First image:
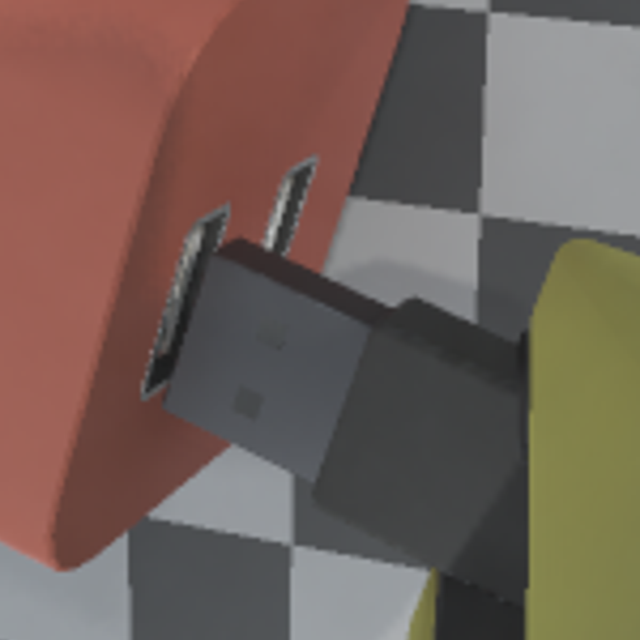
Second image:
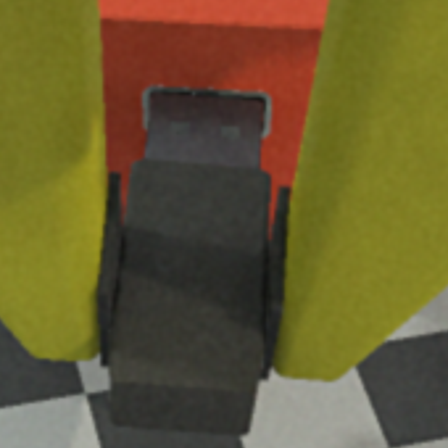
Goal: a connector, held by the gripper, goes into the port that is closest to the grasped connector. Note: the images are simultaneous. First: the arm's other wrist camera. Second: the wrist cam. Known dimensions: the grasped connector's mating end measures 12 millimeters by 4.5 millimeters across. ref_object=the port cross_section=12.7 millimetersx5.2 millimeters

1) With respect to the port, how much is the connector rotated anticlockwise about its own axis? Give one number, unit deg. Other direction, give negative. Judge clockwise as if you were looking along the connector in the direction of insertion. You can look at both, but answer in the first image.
-2
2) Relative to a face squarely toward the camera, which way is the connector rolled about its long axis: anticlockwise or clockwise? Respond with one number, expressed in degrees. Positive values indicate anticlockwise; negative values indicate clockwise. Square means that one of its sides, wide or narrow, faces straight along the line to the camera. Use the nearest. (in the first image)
26
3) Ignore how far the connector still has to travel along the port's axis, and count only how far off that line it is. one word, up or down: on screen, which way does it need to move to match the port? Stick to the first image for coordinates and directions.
up
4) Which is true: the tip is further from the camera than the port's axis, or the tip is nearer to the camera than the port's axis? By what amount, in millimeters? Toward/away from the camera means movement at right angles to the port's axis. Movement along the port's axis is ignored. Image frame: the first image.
Nearer, 1.5 mm
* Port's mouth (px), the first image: [185, 302]
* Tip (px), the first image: [198, 321]
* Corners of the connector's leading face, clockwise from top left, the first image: [209, 250], [239, 234], [189, 388], [158, 409]
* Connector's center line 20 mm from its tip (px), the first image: [467, 451]
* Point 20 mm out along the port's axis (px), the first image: [449, 430]
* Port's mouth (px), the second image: [206, 112]
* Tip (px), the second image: [206, 111]
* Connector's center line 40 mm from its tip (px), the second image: [182, 394]
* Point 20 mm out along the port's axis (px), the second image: [196, 240]
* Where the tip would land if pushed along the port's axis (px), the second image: [207, 100]
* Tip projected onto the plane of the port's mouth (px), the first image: [173, 309]
